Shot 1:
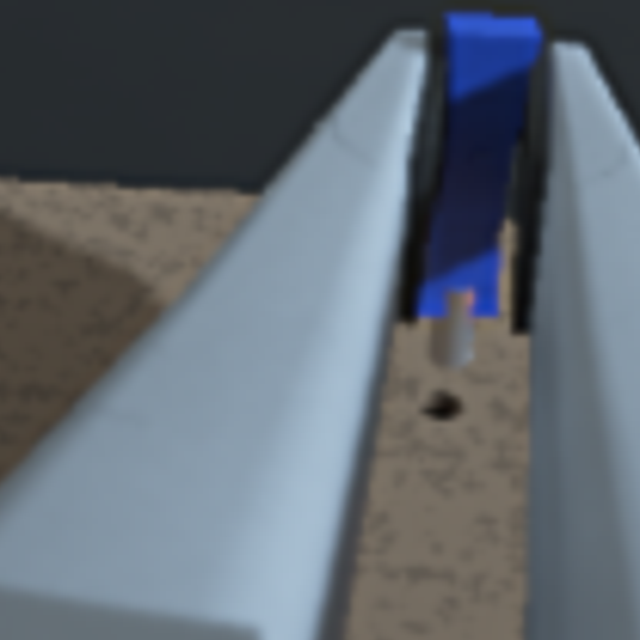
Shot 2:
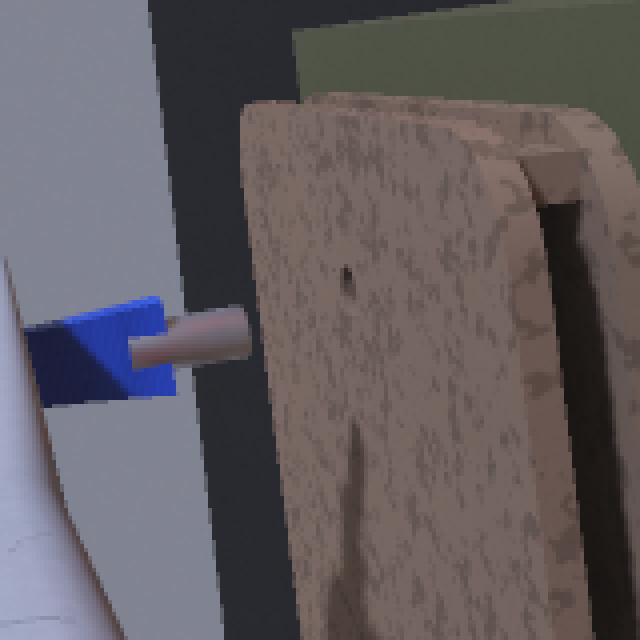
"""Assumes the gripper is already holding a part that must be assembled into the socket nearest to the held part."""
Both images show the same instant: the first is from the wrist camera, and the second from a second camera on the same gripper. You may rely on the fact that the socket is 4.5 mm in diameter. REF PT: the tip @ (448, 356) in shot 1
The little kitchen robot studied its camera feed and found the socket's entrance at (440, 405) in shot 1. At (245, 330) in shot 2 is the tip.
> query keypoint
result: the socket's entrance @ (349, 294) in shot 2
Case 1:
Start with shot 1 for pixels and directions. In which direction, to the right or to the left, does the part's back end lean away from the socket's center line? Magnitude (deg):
1° left

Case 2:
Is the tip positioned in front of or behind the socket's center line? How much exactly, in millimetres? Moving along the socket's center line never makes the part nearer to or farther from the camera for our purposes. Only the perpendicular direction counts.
4 mm in front

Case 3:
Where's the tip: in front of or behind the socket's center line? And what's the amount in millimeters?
4 mm in front

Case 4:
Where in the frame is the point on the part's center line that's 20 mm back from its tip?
(473, 177)

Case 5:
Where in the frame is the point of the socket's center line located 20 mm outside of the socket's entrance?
(468, 240)

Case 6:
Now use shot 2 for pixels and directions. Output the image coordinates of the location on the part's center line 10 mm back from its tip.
(116, 353)

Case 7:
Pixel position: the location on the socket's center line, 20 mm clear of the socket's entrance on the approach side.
(97, 329)

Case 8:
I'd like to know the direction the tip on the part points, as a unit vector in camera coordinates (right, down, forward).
[0.99, -0.16, 0.04]

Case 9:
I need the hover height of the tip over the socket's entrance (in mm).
9

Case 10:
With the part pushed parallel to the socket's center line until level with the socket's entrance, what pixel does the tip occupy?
(364, 314)

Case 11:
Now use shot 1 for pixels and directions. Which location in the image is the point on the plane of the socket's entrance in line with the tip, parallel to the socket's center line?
(435, 429)

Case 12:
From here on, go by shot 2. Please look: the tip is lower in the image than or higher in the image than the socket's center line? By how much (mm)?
2 mm lower

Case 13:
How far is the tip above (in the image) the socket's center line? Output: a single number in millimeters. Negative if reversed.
-2
